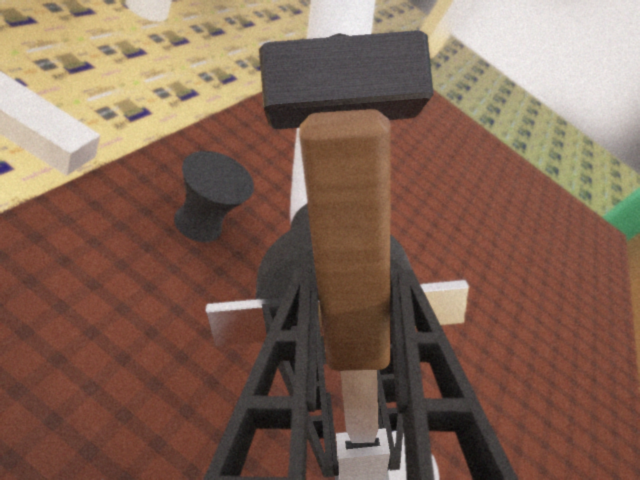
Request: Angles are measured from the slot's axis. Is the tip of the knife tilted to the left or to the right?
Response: The tip is tilted to the right.
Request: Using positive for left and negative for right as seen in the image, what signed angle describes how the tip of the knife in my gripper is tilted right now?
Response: -3.4°
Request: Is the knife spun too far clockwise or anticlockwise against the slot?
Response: clockwise
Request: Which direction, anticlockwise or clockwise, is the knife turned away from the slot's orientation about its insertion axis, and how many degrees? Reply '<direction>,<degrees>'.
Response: clockwise,6.1
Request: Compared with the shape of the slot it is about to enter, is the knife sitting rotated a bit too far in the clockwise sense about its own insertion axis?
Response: Yes
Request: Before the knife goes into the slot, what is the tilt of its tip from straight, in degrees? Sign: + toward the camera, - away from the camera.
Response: +9.0°
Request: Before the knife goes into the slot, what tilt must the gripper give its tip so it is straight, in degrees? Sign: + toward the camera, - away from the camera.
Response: -9.0°
